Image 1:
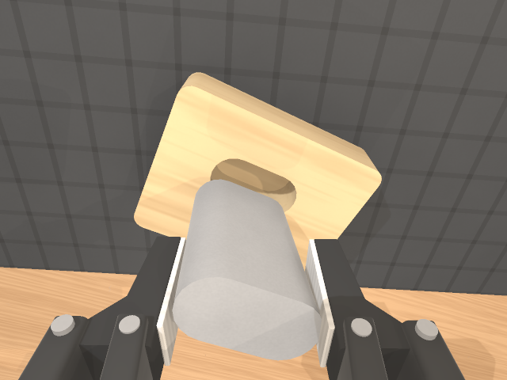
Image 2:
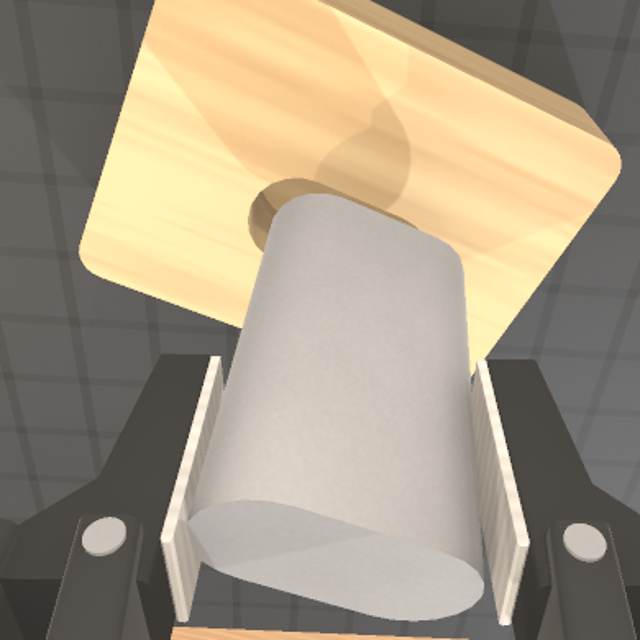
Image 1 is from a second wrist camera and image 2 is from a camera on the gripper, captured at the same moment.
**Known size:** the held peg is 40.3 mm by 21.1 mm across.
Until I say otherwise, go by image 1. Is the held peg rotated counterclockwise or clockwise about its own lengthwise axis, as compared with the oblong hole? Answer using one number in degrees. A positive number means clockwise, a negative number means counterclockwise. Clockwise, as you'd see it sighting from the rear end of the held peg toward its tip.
0
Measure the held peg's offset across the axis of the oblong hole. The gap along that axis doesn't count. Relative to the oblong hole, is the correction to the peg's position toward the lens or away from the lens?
Toward the lens
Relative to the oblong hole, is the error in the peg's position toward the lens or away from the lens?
Away from the lens
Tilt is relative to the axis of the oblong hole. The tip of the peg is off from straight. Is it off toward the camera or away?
away
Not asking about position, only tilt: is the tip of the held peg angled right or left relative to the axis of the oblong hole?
left
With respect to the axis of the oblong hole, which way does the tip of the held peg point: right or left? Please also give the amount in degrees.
left, 4°
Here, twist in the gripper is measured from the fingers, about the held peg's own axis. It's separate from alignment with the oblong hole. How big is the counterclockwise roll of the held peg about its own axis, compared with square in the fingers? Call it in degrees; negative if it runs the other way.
-24
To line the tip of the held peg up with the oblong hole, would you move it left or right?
right
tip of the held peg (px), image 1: (240, 210)
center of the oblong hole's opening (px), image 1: (254, 188)
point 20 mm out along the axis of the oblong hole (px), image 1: (254, 214)
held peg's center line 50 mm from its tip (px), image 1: (247, 288)
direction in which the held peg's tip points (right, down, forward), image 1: [-0.08, -0.40, 0.91]
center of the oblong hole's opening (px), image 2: (339, 241)
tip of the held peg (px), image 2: (367, 256)
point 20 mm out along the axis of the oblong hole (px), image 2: (337, 293)
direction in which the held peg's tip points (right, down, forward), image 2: [0.07, -0.64, 0.77]
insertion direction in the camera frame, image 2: [0.00, -0.52, 0.85]
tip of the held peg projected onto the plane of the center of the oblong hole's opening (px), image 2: (367, 226)
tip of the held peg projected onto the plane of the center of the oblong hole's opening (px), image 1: (241, 195)
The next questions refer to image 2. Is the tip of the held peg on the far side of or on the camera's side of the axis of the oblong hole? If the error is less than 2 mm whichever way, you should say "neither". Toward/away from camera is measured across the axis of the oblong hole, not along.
camera's side
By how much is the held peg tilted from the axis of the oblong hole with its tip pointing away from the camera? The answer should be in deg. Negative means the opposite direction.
-8
